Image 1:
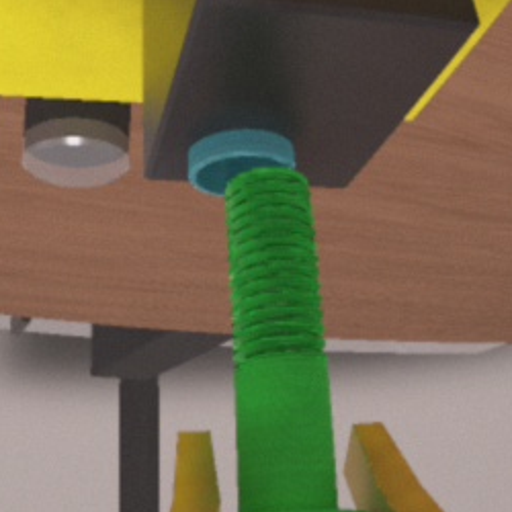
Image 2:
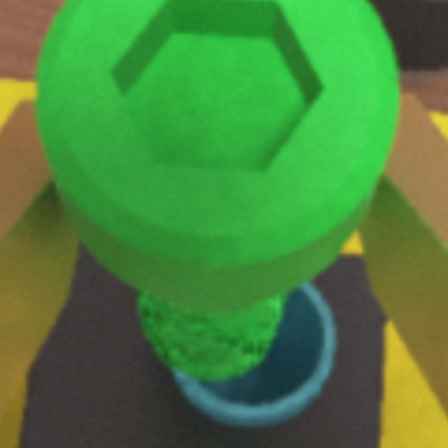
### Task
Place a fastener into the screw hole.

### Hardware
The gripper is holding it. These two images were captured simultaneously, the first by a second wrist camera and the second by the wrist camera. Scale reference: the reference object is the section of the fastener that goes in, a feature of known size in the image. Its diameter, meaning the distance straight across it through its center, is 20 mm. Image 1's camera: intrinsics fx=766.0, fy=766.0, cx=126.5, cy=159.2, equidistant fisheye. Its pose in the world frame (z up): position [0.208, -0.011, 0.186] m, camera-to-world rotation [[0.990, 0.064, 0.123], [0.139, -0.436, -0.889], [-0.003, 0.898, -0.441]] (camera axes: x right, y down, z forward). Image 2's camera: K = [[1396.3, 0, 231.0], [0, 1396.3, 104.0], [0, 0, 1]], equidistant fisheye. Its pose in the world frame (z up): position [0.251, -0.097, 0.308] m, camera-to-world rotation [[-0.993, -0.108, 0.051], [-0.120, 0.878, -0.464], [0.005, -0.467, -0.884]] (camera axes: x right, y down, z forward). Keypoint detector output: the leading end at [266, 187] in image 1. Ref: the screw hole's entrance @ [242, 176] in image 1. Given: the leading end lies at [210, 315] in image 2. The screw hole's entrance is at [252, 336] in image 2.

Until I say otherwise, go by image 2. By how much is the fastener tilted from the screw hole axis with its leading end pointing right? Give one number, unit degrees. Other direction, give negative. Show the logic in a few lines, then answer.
Leading end at [210, 315]
50 mm back along its center line: [213, 220]
If it were straight, that would be at [206, 169]
The difference has a component of 7.5 px right
At about 8.91 px/mm, that's 7.5 / 8.91 = 0.8 mm
Its back end leans asin(0.8 / 50) = 1° that way, so its leading end points left
Final answer: -1
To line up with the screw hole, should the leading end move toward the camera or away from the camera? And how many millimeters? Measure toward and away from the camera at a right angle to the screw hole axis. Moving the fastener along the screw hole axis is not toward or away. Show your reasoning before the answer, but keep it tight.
Image 2: leading end at [210, 315], screw hole at [252, 336]
Image 1: leading end at [266, 187], screw hole at [242, 176]
Let g be the gap along the axis, d the offset away from image 2's camera, and s the offset to the right in image 2
s ≈ -6.1 mm
In image 2 it looks 2.7 mm out along the axis: 0.31 g + 0.95 d + 0.05 s = 2.7
In image 1 it looks 2.8 mm out along the axis: 0.91 g + 0.41 d - 0.08 s = 2.8
Solving: g = 1.3 mm, d = 2.7 mm
Final answer: Toward, 2.7 mm
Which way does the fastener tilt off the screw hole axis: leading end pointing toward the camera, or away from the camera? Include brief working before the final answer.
If it were straight, the fastener would be seen about 19° from end-on
It's seen about 12° from end-on
Its back end leans 19 - 12 = 7° toward the camera, so its leading end points away from the camera
Final answer: Away
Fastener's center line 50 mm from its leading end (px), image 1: [282, 400]
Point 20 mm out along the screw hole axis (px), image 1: [247, 261]
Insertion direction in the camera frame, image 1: [0.00, -0.90, 0.44]
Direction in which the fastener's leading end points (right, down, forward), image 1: [0.02, -0.84, 0.55]
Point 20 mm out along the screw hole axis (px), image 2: [255, 289]
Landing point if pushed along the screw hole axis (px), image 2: [210, 318]
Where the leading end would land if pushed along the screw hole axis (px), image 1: [266, 182]
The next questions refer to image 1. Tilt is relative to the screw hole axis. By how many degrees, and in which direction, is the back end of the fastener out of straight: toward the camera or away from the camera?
7°, toward the camera
